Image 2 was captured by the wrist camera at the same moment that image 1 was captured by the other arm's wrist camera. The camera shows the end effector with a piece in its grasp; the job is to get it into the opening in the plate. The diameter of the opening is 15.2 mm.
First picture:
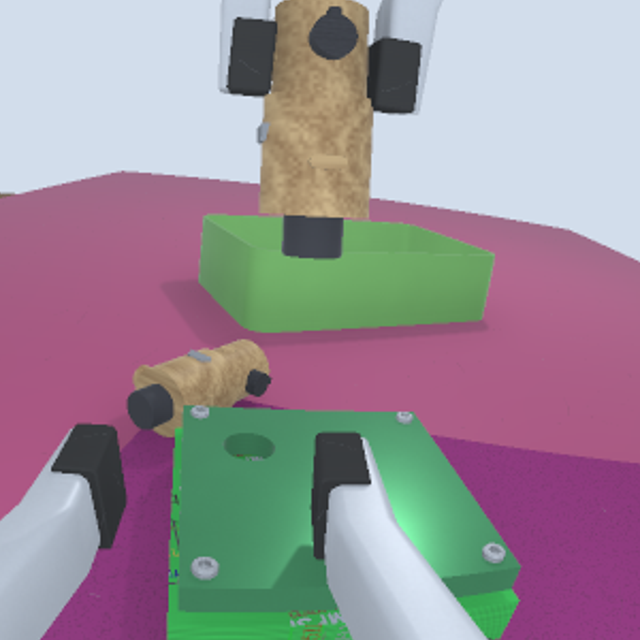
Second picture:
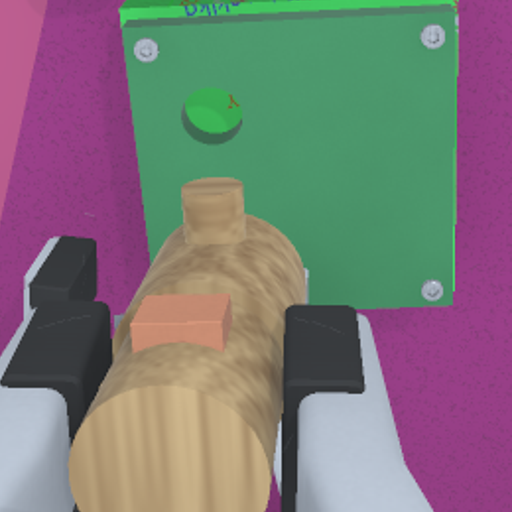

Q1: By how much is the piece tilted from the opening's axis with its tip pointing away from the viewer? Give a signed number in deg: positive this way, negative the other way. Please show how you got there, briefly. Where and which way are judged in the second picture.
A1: If it were straight, the piece would be seen about 31° from end-on
It's seen about 24° from end-on
Its rear end leans 31 - 24 = 7° toward the viewer, so its tip points away from the viewer
Answer: 7
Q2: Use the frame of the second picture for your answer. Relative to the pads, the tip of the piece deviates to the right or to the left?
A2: Right
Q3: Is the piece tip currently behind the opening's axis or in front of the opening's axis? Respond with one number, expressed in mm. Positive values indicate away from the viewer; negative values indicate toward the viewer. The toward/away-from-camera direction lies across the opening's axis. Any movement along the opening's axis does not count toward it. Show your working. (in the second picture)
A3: The second picture: tip at (236, 261), opening at (211, 116)
The first picture: tip at (311, 255), opening at (249, 446)
Let g be the gap along the axis, d the offset away from the second picture's camera, and s the offset to the right in the second picture
s ≈ 10.9 mm
In the second picture it looks 24.8 mm out along the axis: 0.37 g + 0.93 d - 0.06 s = 24.8
In the first picture it looks 47.2 mm out along the axis: 0.85 g - 0.52 d - 0.06 s = 47.2
Solving: g = 58.7 mm, d = 4.0 mm
Answer: 4.0
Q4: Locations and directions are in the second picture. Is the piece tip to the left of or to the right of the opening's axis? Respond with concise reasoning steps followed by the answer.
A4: Tip at (236, 261), opening at (211, 116)
Gap along the axis ≈ 58.7 mm
Pushed straight in, it lands at (252, 138)
Its miss has a component of 44.2 px to the right
Scale that way ≈ 4.06 px/mm
Offset = 44.2 / 4.06 = 10.9 mm
Answer: Right
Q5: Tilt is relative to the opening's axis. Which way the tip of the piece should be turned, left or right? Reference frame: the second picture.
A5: It should be turned to the left.
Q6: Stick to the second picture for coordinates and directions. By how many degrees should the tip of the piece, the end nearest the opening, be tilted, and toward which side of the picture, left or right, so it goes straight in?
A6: 5° to the left
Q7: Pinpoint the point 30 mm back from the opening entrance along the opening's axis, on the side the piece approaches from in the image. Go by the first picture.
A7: (259, 351)
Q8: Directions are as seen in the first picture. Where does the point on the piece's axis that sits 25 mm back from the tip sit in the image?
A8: (316, 154)
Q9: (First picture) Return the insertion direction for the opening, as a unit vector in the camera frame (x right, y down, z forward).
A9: [-0.11, 0.95, 0.29]
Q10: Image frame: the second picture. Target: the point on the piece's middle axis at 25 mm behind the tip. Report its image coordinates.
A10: (216, 325)
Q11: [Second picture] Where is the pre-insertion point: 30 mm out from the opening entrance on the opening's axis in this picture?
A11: (198, 167)
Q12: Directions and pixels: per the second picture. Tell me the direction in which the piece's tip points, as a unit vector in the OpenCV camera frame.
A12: [0.06, -0.22, 0.97]
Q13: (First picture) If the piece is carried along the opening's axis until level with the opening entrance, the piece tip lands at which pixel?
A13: (284, 458)
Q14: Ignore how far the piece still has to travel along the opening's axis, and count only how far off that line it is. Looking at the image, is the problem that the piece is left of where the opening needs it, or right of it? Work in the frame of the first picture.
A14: It's right of it.
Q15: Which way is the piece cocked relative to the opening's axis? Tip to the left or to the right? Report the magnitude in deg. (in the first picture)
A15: 4° right
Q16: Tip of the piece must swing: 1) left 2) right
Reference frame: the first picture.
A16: 1
